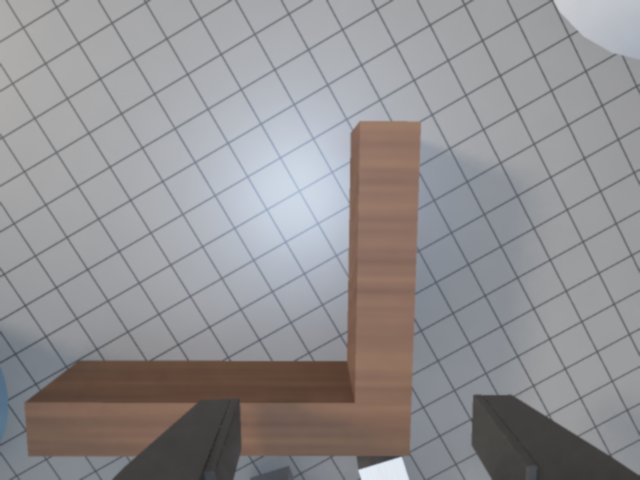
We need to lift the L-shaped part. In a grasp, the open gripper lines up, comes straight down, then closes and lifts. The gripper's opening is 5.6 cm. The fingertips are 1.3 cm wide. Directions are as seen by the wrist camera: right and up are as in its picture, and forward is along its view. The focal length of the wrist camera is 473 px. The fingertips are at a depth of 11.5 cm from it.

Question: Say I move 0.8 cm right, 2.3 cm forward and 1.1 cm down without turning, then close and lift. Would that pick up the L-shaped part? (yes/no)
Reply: no
